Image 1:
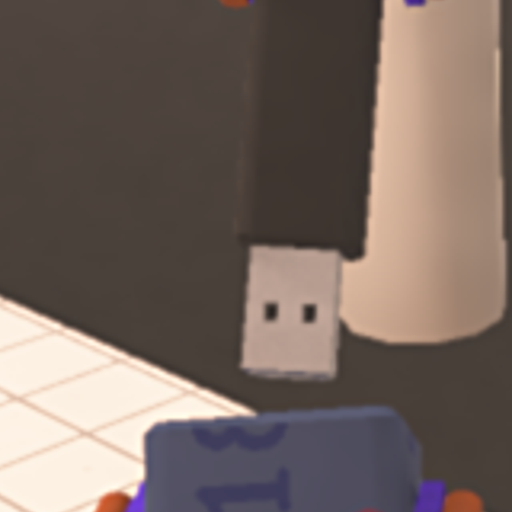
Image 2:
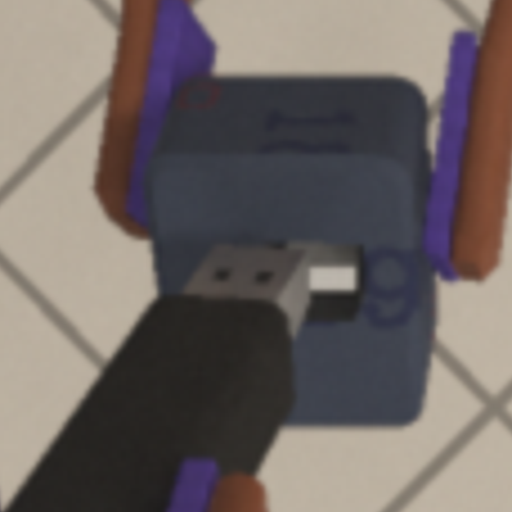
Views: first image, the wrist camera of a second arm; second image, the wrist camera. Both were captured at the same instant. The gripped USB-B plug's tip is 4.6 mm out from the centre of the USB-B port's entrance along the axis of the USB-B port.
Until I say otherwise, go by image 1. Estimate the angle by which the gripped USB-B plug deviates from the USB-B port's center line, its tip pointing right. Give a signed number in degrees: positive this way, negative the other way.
-6
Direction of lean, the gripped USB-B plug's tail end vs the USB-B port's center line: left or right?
Right
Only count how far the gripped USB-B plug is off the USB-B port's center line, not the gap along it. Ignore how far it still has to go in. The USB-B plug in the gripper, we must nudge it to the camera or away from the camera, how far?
Away from the camera, 3.1 mm.
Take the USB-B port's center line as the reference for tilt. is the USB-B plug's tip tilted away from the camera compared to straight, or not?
yes
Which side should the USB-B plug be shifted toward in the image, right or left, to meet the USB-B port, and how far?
Left, 3.2 mm
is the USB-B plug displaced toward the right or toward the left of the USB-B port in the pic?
toward the right
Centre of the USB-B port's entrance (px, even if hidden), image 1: (258, 430)
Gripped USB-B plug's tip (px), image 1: (291, 376)
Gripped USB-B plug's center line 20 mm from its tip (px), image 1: (307, 170)
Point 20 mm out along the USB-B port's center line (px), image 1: (252, 228)
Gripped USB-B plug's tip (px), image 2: (265, 285)
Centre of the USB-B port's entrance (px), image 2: (317, 283)
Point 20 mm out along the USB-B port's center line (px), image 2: (284, 415)
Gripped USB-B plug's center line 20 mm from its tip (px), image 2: (193, 401)
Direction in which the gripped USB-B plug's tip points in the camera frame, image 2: [0.14, -0.46, 0.87]
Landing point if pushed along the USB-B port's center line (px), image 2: (273, 257)
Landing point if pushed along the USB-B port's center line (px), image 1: (292, 424)
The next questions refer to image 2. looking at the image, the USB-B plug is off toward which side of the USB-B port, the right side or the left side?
the left side
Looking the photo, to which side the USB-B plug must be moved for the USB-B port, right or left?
Right
